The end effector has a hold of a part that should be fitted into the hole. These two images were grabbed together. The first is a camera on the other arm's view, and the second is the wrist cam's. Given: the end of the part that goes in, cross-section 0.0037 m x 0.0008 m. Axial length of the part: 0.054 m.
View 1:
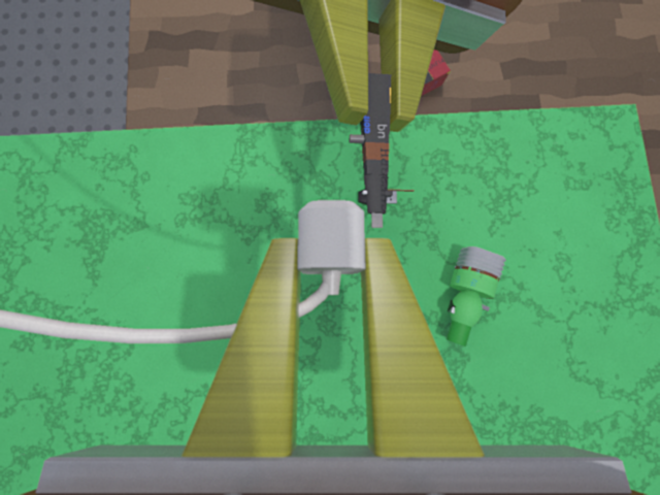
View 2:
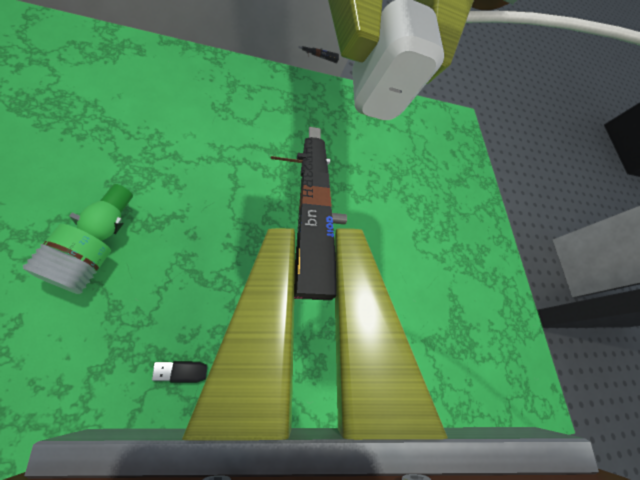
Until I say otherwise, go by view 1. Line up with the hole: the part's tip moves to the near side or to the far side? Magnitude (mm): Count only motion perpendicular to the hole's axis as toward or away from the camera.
23.1 mm to the near side
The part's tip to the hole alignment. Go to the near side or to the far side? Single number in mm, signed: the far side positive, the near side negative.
-23.1
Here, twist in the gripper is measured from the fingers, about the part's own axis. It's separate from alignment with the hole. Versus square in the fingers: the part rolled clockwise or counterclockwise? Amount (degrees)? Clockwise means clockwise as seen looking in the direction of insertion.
12° clockwise
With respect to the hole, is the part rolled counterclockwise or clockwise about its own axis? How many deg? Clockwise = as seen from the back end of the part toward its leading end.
7° counterclockwise
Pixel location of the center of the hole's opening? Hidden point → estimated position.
[331, 212]
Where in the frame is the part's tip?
[377, 227]
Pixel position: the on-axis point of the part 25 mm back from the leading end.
[375, 156]
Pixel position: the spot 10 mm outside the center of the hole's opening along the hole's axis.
[331, 177]
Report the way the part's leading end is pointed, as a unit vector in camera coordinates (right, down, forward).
[0.00, 0.99, -0.15]
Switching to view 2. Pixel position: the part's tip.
[314, 128]
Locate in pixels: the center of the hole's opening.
[395, 90]
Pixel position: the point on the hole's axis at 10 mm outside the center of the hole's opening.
[398, 118]
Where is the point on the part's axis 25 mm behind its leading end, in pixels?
[314, 197]
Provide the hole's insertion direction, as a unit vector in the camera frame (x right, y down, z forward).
[0.00, -0.92, 0.38]
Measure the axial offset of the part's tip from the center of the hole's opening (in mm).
0.2
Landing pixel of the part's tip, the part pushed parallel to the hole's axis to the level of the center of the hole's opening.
[314, 128]
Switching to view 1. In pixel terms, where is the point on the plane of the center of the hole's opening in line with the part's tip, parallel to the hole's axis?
[377, 228]
